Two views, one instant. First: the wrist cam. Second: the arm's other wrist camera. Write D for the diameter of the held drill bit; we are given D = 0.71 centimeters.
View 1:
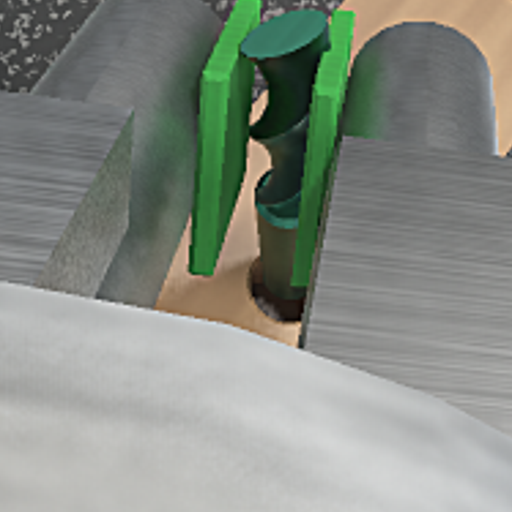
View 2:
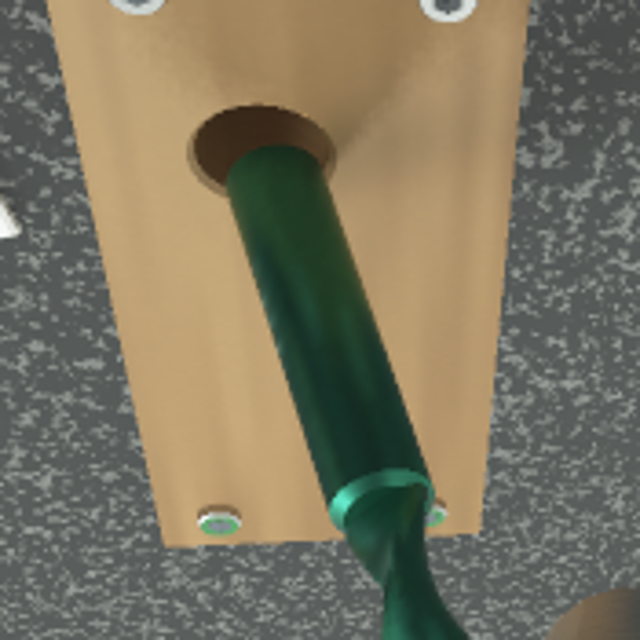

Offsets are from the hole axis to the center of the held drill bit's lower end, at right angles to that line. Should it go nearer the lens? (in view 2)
Yes
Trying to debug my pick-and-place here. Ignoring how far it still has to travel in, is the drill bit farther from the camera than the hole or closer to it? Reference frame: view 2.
Farther
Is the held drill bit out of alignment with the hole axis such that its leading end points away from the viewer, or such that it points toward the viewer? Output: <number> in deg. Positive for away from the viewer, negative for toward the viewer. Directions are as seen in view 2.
7
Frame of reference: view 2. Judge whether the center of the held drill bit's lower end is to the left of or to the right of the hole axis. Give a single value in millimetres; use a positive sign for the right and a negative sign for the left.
1
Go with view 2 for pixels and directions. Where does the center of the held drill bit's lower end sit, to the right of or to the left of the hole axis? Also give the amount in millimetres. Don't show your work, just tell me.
right, 1 mm
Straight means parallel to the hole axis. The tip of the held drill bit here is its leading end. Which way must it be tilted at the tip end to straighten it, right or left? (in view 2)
right
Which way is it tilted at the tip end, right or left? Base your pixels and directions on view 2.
left
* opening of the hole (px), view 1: (288,284)
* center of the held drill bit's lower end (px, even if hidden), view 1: (291,273)
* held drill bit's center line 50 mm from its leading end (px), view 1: (287,122)
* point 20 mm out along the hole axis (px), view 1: (324,239)
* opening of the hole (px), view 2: (262,157)
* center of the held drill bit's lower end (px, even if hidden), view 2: (273,176)
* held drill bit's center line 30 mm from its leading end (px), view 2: (383,506)
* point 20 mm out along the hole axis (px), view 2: (284,397)
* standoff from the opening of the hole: 1 mm
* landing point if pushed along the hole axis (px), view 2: (272,168)
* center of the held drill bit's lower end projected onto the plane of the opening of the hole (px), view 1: (290,275)
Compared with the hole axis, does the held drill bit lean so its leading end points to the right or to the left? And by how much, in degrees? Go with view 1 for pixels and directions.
right, 12 degrees
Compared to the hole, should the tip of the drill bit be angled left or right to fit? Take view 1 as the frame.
Left.
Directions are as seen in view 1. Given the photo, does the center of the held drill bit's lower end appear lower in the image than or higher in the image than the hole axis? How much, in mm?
higher, 1 mm
